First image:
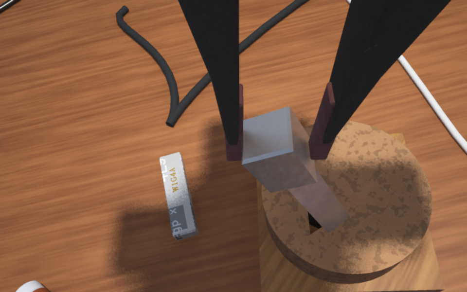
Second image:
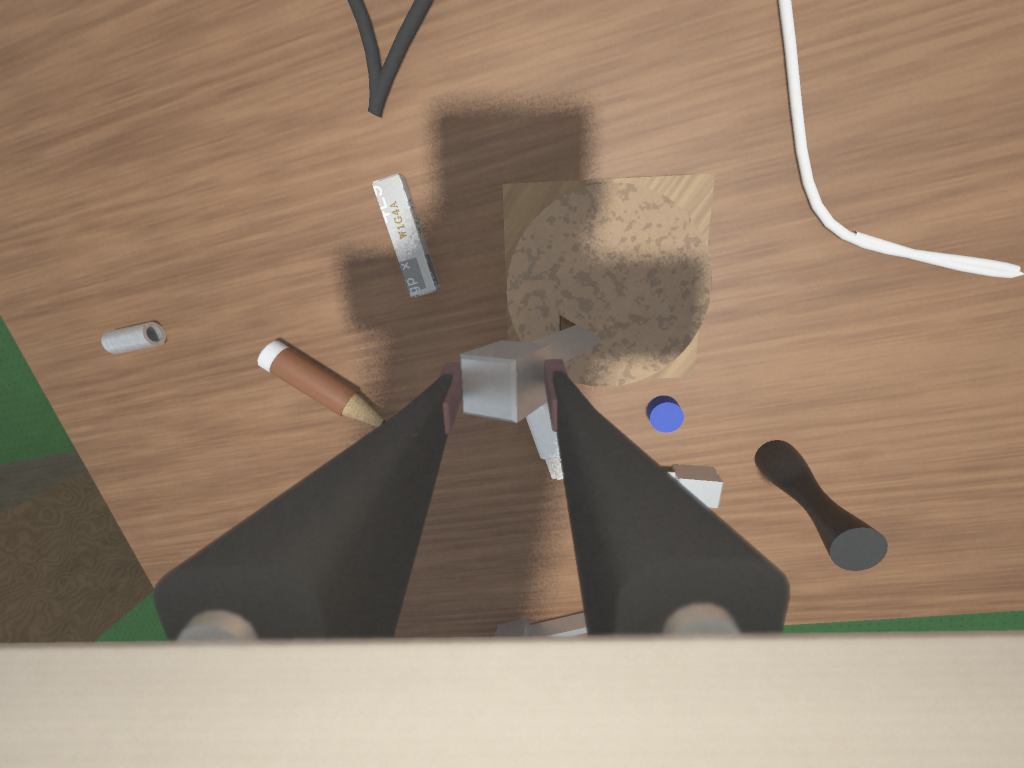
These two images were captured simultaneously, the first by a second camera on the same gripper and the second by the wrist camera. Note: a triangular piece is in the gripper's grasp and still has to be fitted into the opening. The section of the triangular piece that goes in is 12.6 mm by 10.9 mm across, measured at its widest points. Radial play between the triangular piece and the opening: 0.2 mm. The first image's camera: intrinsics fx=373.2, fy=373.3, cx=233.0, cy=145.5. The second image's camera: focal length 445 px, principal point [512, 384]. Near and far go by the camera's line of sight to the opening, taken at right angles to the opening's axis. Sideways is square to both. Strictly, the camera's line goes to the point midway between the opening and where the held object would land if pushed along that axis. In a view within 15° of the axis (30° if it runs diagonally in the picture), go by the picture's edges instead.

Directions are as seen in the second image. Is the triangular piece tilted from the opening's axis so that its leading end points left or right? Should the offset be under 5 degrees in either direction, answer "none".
right
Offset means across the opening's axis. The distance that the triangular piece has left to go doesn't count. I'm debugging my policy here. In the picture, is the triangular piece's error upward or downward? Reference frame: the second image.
Downward
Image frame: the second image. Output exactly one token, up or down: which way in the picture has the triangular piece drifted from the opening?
down
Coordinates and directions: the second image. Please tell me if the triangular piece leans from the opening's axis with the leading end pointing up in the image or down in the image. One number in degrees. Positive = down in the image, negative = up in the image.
2
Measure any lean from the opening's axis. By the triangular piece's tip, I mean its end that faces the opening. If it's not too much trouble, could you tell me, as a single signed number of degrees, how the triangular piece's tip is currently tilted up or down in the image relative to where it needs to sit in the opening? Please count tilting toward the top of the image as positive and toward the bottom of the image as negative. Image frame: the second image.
-2°
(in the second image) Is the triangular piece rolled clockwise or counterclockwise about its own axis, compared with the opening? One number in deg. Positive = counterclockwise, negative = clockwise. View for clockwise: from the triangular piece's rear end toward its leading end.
0
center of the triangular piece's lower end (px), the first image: [334, 219]
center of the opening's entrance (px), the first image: [316, 221]
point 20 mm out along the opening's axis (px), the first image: [319, 206]
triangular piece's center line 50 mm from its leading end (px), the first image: [297, 173]
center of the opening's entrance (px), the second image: [568, 330]
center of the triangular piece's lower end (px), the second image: [586, 339]
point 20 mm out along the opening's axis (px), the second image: [568, 340]
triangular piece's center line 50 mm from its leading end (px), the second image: [534, 365]
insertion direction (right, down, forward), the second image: [0.13, -0.32, 0.94]
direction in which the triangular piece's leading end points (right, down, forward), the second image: [0.47, -0.25, 0.85]
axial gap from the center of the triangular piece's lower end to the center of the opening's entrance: 8 mm
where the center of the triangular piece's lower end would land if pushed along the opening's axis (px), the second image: [585, 335]
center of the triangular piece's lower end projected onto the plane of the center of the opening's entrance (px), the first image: [332, 224]
